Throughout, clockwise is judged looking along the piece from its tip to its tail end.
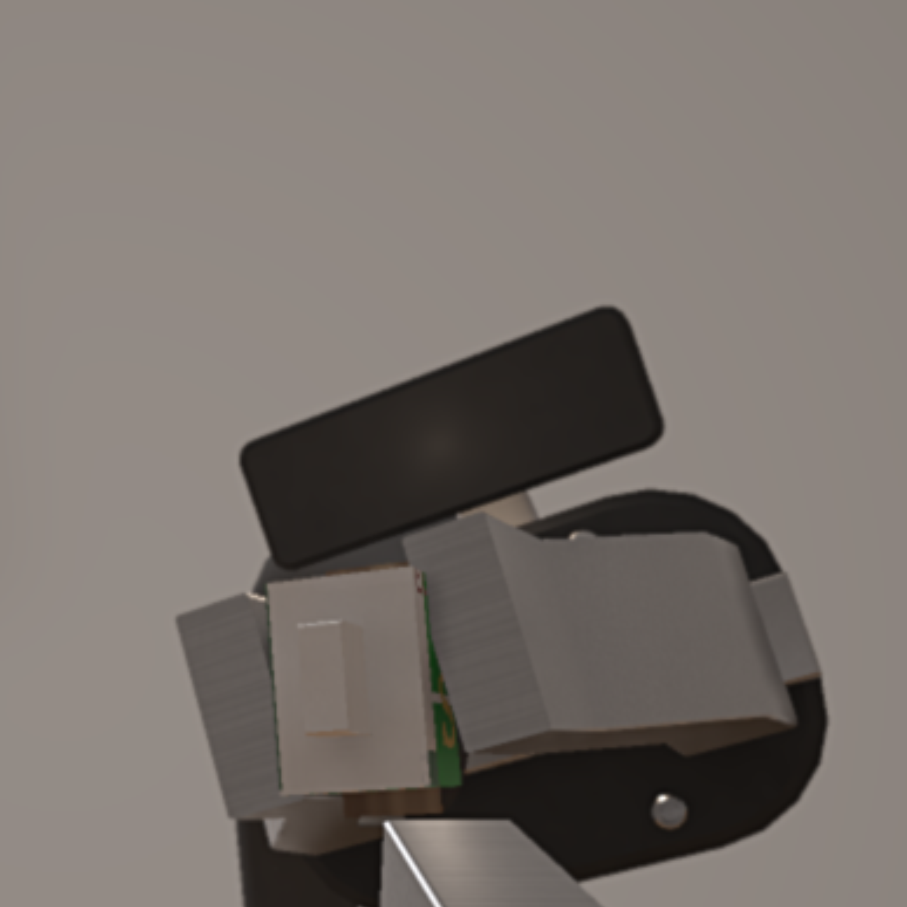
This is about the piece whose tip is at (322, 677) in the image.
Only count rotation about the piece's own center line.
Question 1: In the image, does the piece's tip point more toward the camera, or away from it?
Toward
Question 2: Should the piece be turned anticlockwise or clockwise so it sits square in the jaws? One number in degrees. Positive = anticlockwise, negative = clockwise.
12
